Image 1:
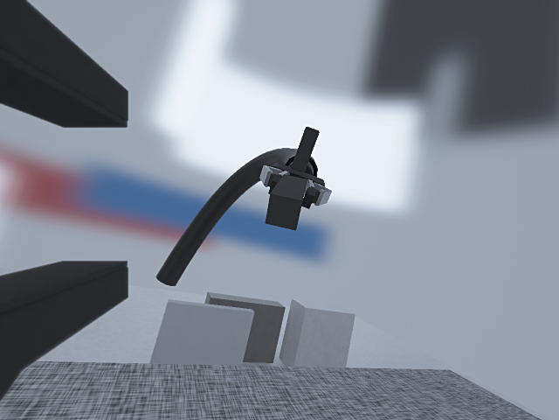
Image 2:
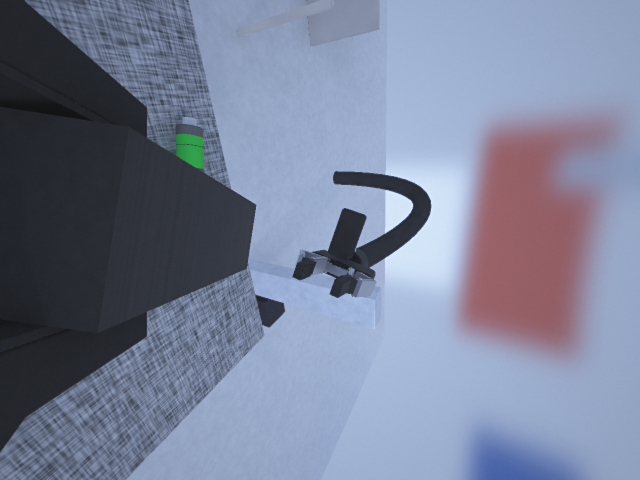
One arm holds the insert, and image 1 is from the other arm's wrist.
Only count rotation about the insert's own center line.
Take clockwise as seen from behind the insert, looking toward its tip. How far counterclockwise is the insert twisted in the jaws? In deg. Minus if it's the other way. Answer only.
-9
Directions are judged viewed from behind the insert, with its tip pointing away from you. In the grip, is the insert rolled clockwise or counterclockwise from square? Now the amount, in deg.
9° clockwise
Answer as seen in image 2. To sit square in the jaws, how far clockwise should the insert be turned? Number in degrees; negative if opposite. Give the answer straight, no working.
-9
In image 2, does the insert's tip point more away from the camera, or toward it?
Away
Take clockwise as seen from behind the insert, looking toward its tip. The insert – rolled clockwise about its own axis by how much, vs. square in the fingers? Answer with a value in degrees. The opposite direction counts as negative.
9
